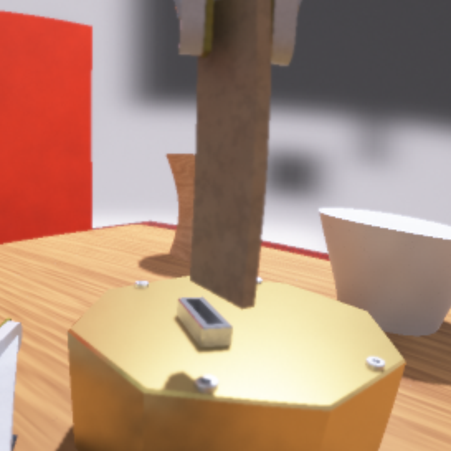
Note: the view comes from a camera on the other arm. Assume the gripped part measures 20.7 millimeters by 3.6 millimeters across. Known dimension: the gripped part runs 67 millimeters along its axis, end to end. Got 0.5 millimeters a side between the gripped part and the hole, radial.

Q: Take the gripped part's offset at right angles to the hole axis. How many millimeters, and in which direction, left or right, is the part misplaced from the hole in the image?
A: 4 mm, right
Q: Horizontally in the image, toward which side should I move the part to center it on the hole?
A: The left.
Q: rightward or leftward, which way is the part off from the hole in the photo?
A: rightward
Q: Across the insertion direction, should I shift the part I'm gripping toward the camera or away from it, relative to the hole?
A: I should shift it away from the camera.
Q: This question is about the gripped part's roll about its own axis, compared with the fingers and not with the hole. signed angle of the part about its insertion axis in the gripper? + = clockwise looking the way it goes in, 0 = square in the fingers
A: -30°
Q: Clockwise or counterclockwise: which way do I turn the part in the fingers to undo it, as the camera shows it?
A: clockwise
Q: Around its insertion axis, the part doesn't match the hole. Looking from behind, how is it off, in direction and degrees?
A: Counter-clockwise by 16°
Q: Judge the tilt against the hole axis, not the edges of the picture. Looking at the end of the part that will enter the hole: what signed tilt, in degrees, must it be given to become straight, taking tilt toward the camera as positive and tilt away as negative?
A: 2°
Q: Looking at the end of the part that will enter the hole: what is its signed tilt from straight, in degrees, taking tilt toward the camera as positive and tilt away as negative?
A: -2°
